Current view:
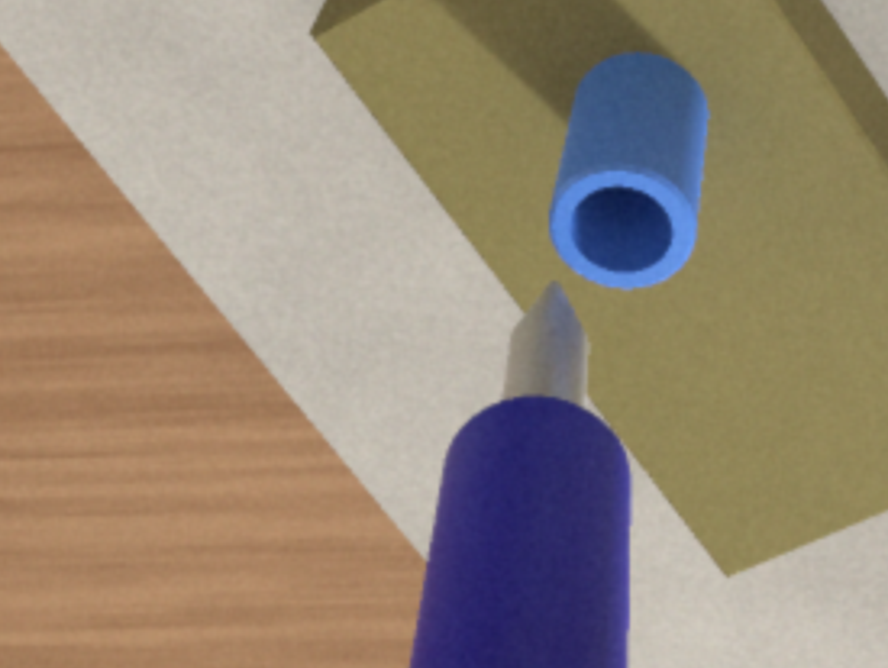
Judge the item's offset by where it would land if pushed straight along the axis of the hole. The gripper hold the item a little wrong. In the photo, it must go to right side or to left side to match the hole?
Right side
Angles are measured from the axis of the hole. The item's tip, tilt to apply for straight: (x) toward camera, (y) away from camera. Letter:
x
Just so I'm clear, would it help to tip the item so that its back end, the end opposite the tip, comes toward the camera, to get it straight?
No
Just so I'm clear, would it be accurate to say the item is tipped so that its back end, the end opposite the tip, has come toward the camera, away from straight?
Yes
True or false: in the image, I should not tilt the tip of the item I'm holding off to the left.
True
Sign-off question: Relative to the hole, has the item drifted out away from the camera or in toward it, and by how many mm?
Out away from the camera, 6 mm
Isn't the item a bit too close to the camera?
No
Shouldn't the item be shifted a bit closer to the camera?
Yes
